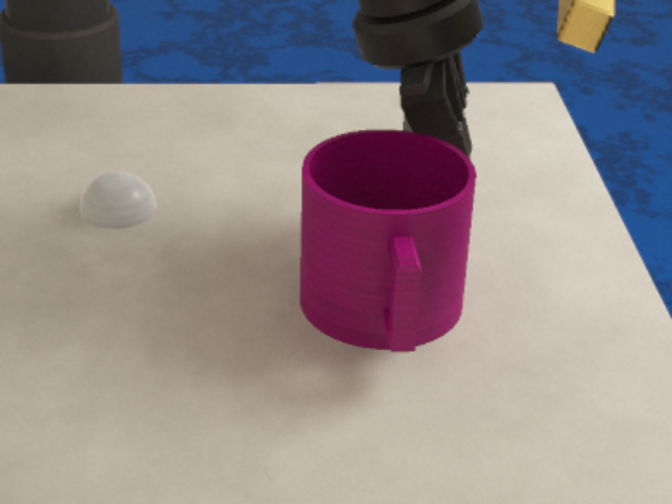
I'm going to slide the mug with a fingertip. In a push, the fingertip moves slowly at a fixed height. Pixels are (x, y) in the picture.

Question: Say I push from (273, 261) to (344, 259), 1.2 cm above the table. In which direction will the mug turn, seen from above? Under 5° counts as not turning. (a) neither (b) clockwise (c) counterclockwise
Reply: b

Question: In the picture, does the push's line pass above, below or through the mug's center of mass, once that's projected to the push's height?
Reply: Above it

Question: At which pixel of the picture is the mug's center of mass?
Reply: (385, 254)

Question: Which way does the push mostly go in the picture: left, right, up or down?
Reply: right
